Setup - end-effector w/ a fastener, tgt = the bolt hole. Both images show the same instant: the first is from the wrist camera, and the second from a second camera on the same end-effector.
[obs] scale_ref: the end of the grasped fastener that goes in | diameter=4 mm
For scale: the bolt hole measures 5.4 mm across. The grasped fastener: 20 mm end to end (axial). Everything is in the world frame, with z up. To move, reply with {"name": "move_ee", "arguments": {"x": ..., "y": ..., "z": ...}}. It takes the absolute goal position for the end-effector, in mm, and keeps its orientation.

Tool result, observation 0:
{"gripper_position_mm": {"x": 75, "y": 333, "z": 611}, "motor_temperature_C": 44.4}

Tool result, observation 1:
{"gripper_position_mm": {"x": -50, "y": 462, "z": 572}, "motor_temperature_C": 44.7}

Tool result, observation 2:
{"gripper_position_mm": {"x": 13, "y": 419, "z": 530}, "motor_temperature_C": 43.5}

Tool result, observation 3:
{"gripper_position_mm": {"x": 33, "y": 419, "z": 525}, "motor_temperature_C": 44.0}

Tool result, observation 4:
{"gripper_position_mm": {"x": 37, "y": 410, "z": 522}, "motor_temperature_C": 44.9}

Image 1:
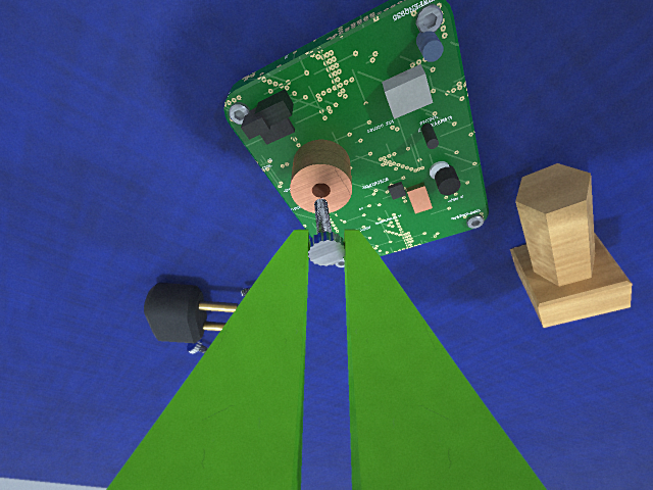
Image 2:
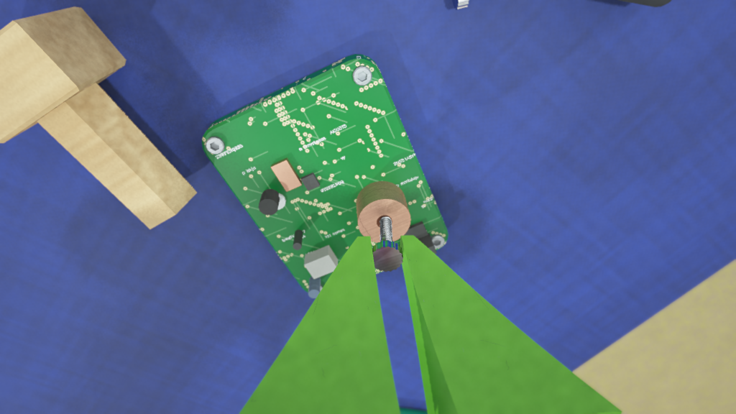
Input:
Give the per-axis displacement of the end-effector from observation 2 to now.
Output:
{"x": 24, "y": -9, "z": -8}

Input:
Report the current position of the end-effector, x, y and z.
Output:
{"x": 37, "y": 410, "z": 522}
